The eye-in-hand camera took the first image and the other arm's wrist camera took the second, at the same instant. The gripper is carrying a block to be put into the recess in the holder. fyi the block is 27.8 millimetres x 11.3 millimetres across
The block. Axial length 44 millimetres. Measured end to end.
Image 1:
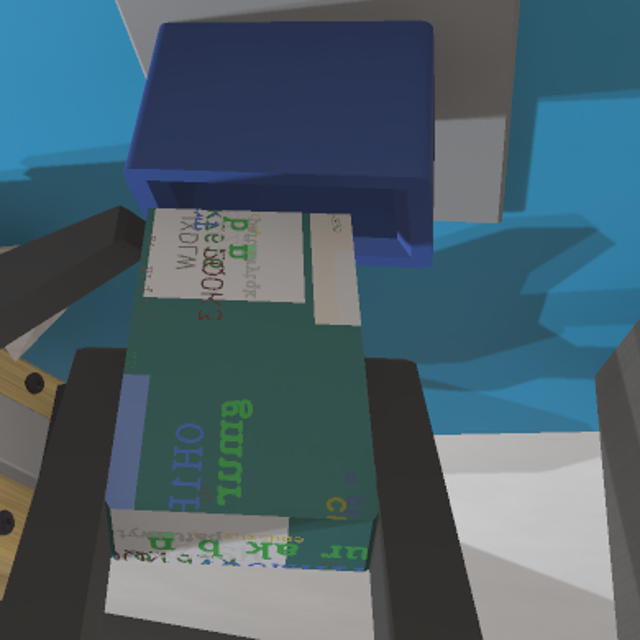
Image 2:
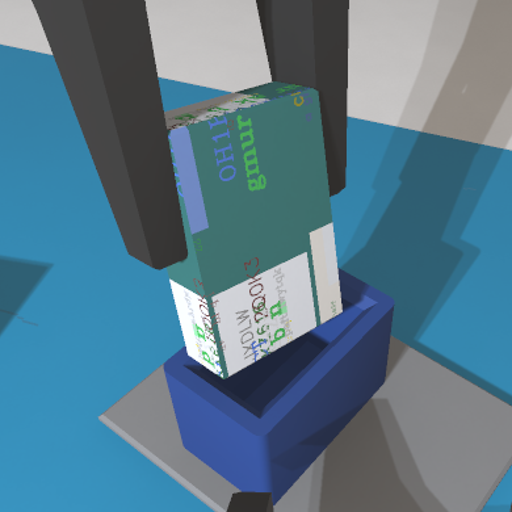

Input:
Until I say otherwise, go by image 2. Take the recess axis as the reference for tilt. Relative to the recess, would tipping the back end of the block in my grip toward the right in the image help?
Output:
Yes
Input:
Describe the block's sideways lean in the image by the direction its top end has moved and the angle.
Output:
Left, 5°
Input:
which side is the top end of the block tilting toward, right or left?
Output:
left
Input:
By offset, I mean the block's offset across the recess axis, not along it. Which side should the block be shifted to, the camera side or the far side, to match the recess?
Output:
The far side, 3.1 mm.
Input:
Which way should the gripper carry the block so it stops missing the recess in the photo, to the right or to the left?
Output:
It should carry it to the right.
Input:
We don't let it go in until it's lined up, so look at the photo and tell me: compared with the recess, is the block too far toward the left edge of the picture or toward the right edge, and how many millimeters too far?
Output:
Toward the left edge, 3.2 mm
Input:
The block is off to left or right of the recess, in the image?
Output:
Left
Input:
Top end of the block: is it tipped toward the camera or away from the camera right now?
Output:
away
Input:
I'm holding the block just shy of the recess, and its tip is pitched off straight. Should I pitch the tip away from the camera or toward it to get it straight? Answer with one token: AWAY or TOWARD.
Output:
AWAY
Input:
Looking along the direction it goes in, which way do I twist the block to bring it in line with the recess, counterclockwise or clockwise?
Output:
Twist it 9° counterclockwise.
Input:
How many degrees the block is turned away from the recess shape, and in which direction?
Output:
9° clockwise
